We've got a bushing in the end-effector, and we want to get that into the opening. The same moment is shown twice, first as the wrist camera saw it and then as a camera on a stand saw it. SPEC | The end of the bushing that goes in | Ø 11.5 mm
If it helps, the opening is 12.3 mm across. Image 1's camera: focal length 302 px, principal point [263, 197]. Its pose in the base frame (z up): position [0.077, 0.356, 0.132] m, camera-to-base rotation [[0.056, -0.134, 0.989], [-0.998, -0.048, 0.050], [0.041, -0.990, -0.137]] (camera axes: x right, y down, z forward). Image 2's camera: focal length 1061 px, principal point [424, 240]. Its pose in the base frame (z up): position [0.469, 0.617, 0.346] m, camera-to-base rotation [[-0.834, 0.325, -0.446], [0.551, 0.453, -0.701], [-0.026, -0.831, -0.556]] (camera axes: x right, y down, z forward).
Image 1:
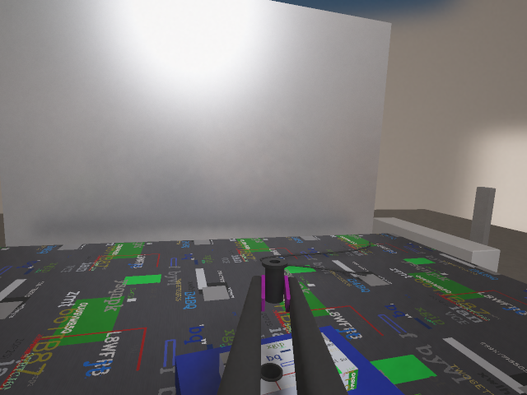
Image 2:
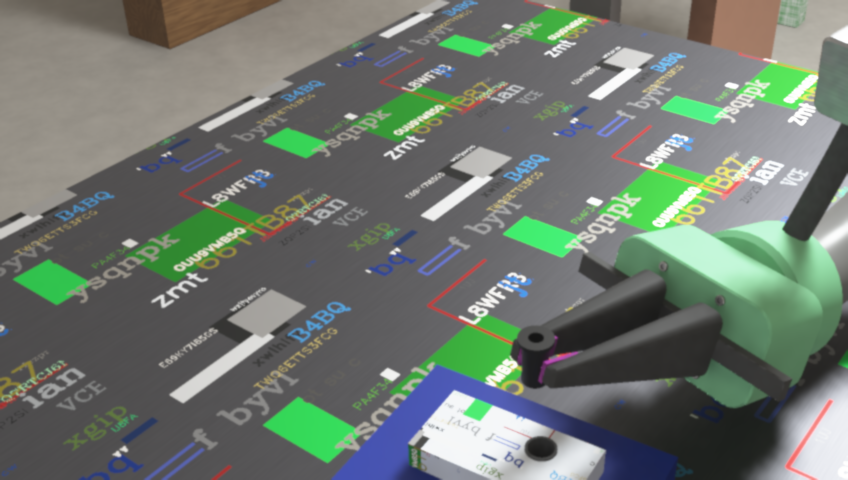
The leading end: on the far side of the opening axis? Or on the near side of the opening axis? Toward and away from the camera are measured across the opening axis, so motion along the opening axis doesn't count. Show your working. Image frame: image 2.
Image 2: leading end at [534, 379], opening at [541, 447]
Image 1: leading end at [274, 299], opening at [270, 371]
Let g be the gap along the axis, d the offset away from image 2's camera, and s the offset to the right in image 2
s ≈ -4.1 mm
In image 2 it looks 28.2 mm out along the axis: 0.71 g + 0.7 d = 28.2
In image 1 it looks 37.6 mm out along the axis: 0.79 g - 0.39 d - 0.47 s = 37.6
Solving: g = 43.3 mm, d = -3.7 mm
Answer: near side
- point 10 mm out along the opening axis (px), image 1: [271, 355]
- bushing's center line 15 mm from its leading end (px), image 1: [274, 275]
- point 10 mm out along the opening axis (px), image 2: [541, 431]
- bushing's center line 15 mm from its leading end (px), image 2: [535, 352]
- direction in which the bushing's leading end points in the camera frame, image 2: [0.04, 0.81, 0.59]
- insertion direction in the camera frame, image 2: [0.03, 0.83, 0.56]
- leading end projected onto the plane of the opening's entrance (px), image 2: [531, 452]
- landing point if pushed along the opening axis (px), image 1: [270, 364]
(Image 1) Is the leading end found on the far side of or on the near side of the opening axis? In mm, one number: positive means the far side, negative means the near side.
5.5
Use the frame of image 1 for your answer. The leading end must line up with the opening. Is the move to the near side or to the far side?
near side
